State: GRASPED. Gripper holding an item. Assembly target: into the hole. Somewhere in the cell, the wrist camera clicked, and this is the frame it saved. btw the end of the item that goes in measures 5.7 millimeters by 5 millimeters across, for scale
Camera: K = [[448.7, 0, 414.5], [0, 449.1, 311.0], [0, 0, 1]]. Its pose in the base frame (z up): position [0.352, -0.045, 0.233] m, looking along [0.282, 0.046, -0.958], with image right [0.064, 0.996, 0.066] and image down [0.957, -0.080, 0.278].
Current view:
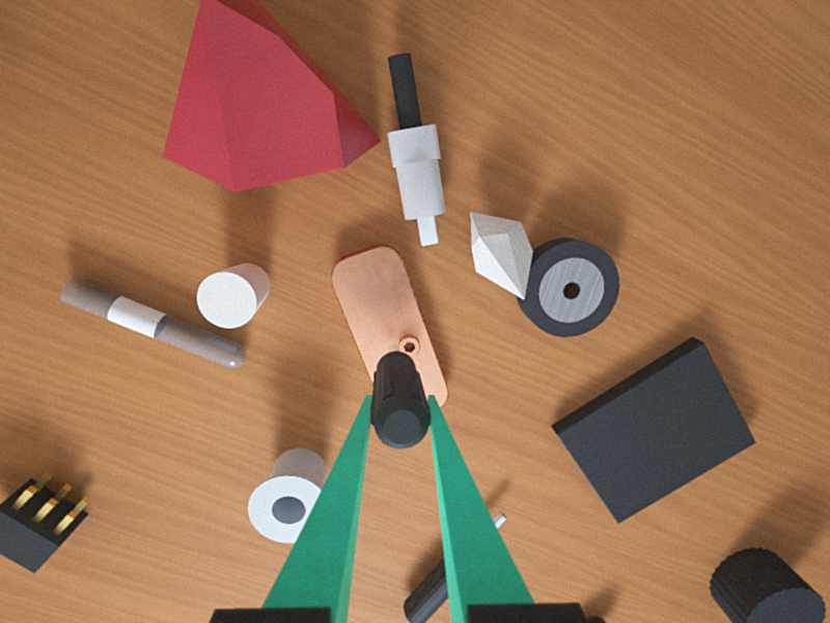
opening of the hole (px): (409, 347)
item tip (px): (393, 348)
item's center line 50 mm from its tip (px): (397, 380)
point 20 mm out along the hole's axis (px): (411, 362)
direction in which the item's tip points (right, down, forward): [-0.07, -0.17, 0.98]
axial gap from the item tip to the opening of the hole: 6.0 mm
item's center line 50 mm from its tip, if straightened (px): (396, 393)
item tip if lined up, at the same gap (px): (410, 351)
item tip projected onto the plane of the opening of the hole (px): (393, 344)
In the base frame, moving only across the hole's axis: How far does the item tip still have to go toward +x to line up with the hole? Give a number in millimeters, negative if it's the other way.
2.4
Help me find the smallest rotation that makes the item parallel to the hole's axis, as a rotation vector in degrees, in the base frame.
[1, 6, 0]
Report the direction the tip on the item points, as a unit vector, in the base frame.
[0.11, -0.01, -0.99]
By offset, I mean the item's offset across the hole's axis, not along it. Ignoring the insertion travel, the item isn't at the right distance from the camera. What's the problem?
It's too close to the camera.
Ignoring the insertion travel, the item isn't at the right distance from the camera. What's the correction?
Move it farther from the camera.
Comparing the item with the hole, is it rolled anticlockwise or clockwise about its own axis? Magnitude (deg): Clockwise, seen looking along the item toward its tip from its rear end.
anticlockwise, 1.0 degrees
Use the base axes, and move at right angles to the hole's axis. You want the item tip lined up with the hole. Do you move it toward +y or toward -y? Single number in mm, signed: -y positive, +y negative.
-8.1
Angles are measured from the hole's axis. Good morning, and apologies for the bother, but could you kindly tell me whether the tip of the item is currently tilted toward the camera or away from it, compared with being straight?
Away
